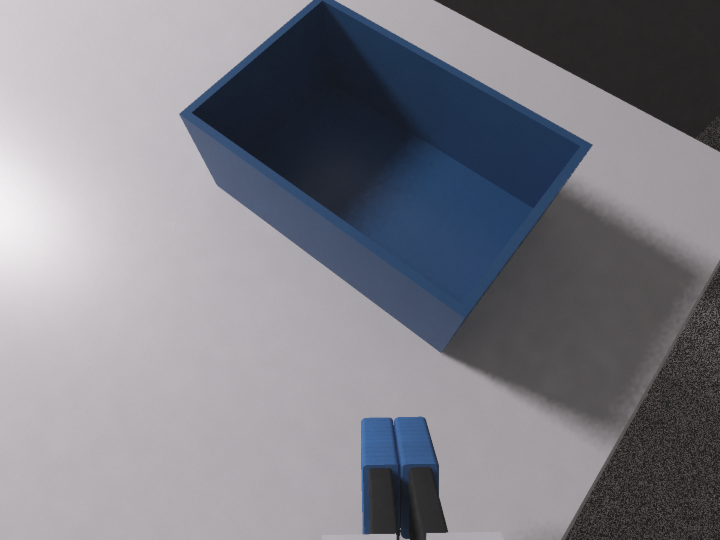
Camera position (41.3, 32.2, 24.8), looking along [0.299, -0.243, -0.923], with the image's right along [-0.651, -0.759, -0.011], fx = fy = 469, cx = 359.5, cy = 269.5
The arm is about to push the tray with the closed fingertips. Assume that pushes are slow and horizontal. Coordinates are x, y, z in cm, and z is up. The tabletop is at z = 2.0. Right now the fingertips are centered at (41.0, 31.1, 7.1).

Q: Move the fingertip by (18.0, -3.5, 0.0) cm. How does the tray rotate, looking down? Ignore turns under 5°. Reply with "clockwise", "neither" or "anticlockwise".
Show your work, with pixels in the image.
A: The push goes from (393, 450) to (198, 97).
In the image, it goes mostly up.
The center of mass is at (379, 176). Projected to the push's height, it's at (380, 140).
The push's line passes left of the center of mass.
Pushing up, left of the center of mass, turns it clockwise.
Answer: clockwise
